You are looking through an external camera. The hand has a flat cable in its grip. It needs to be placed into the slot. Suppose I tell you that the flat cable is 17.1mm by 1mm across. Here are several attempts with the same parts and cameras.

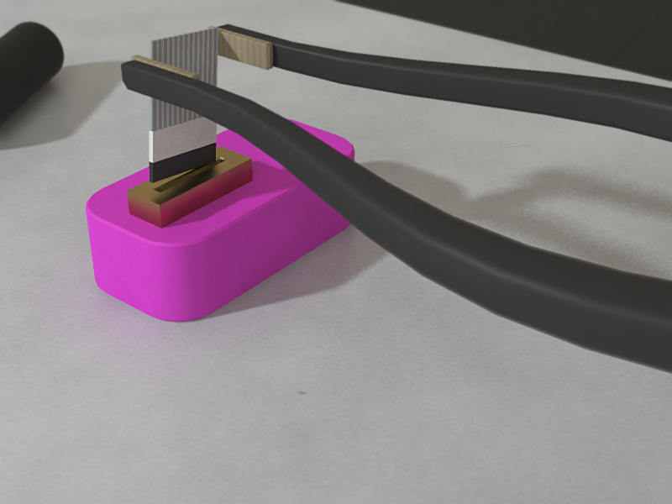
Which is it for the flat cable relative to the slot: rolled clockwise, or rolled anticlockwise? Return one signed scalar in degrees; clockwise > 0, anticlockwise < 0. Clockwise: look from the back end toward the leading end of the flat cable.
-1
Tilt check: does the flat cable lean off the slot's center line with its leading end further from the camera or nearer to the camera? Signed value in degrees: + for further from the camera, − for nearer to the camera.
-6
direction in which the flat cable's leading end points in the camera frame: [-0.07, 0.90, 0.42]

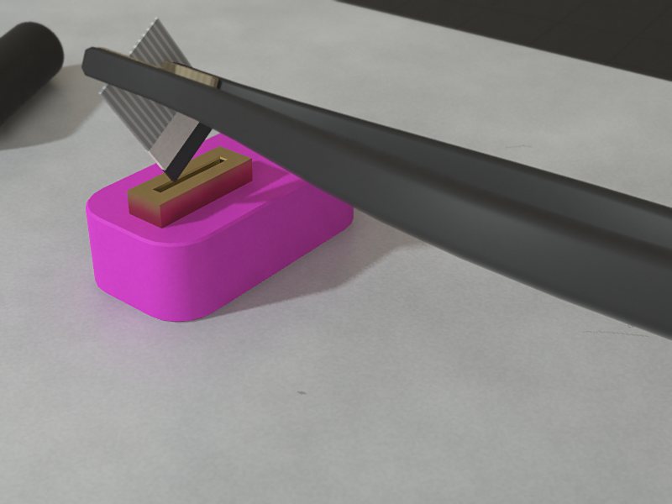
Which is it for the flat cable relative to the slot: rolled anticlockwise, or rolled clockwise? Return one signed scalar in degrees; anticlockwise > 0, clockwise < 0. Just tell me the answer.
1
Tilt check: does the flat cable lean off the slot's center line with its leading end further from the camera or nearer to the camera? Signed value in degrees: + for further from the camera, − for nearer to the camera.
24
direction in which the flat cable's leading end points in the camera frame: [0.34, 0.50, 0.80]

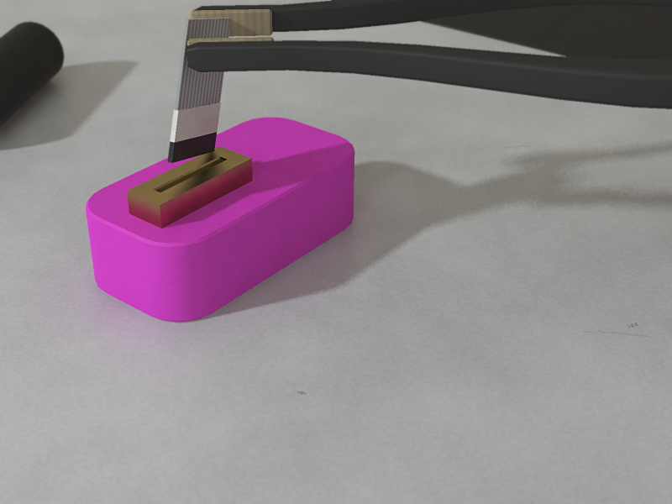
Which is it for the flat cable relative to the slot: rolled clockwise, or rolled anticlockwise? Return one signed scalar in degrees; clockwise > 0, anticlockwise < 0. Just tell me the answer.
-16
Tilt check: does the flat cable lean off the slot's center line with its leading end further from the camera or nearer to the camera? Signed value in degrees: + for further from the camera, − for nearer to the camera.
-13
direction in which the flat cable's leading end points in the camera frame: [-0.16, 0.94, 0.29]

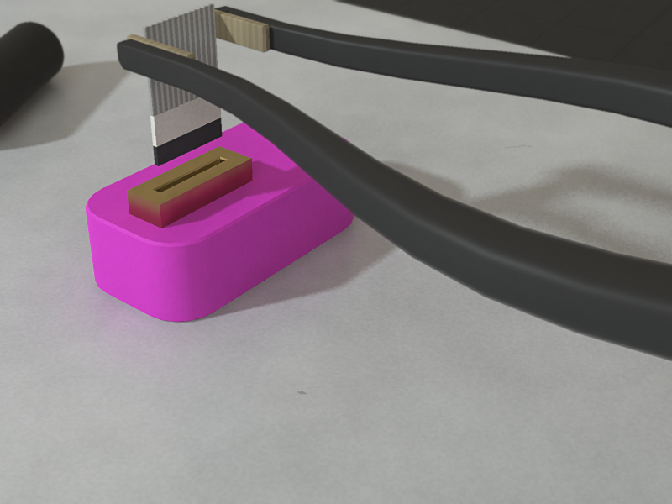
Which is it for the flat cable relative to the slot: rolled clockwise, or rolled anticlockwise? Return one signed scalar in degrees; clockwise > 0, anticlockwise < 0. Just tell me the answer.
0
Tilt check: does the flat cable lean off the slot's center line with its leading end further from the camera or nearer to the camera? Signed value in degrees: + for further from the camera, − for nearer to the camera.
0
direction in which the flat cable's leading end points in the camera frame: [-0.01, 0.86, 0.52]

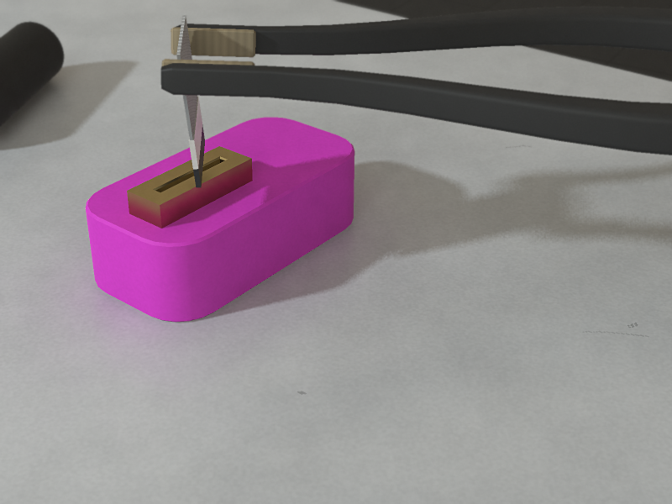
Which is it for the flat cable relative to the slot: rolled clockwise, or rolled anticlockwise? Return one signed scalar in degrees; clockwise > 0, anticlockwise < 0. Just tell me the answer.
-42
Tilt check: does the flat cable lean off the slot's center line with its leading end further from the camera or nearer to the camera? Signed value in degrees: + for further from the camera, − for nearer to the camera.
4
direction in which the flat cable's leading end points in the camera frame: [0.05, 0.81, 0.58]

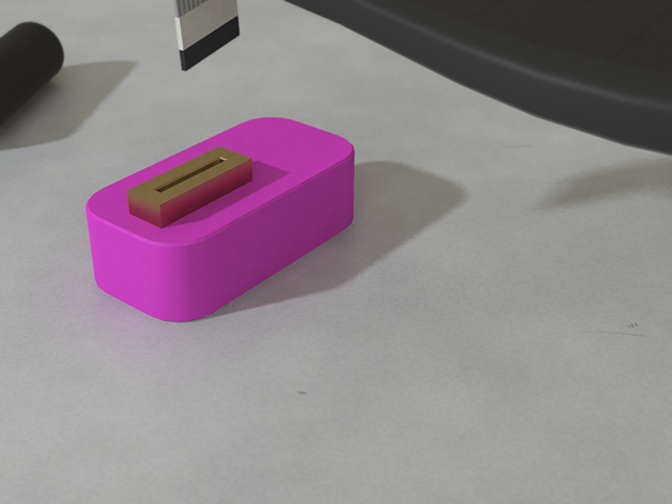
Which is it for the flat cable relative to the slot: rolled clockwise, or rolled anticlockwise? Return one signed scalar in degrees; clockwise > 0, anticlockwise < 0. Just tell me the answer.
-9
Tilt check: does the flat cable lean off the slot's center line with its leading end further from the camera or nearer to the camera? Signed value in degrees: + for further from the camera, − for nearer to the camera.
4
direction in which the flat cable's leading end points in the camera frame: [0.04, 0.81, 0.58]

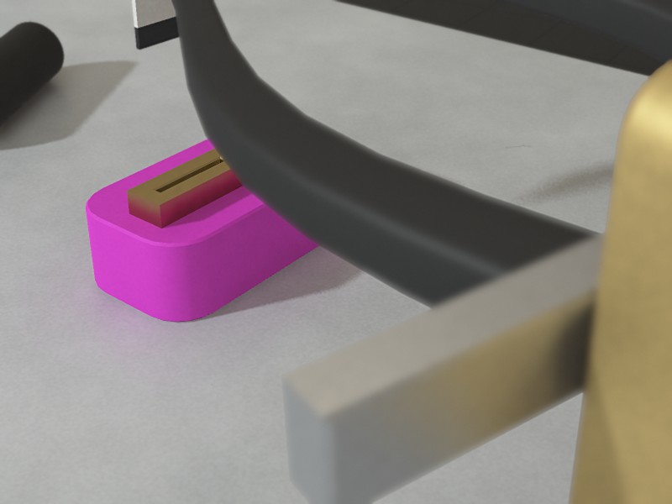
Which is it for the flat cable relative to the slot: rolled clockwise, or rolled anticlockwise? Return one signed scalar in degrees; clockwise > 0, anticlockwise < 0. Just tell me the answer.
4
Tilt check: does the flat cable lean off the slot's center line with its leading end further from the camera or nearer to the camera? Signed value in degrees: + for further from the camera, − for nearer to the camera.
0
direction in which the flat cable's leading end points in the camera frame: [-0.01, 0.86, 0.52]

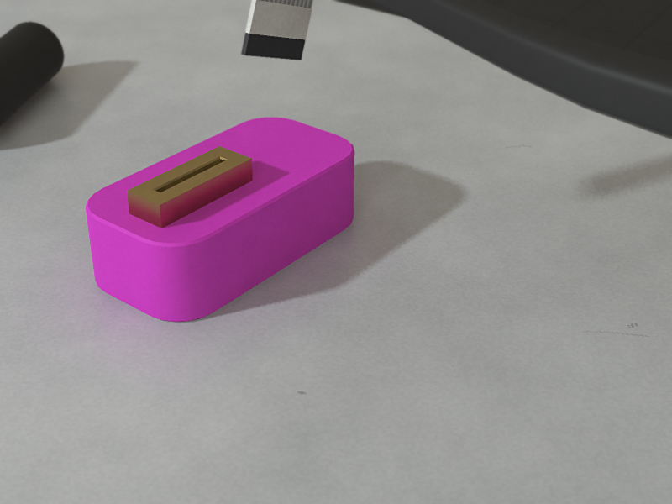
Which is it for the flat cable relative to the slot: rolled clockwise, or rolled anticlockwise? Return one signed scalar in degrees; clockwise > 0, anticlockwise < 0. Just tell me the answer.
-1
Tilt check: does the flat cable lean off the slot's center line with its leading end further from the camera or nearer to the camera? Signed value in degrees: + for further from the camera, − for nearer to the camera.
-14
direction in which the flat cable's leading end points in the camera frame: [-0.22, 0.94, 0.26]
